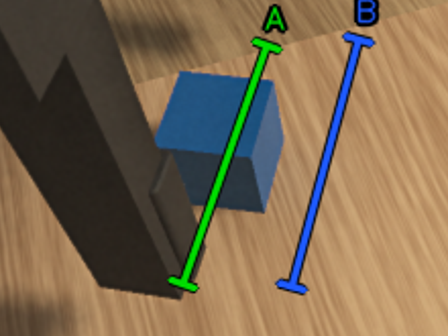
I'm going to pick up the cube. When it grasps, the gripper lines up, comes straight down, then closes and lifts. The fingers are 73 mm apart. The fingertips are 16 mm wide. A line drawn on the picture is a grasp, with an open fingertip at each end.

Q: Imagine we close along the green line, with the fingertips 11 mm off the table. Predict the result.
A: It's held firmly, and lifts cleanly.
